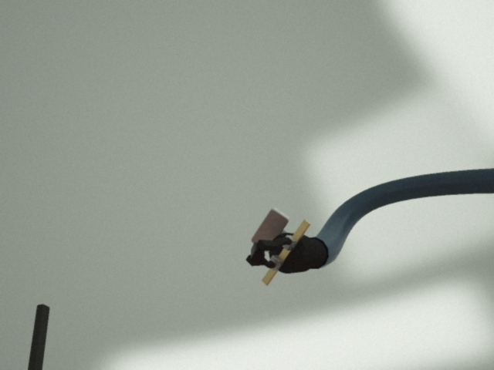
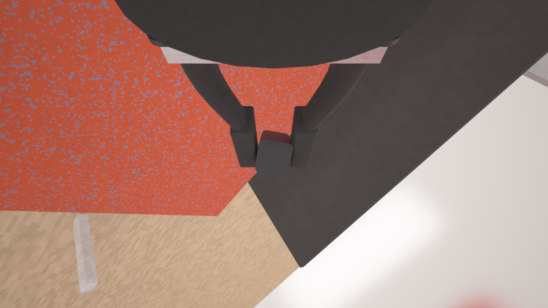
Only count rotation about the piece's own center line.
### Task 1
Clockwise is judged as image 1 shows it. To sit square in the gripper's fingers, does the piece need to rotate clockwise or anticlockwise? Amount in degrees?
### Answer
10° clockwise

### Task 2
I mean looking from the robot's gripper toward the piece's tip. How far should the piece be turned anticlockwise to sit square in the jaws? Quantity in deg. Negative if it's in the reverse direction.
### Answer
10

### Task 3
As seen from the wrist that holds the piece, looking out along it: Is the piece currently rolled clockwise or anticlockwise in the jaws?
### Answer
Clockwise

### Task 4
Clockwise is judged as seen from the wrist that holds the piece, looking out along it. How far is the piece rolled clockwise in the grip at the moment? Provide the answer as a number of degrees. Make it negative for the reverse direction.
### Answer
10
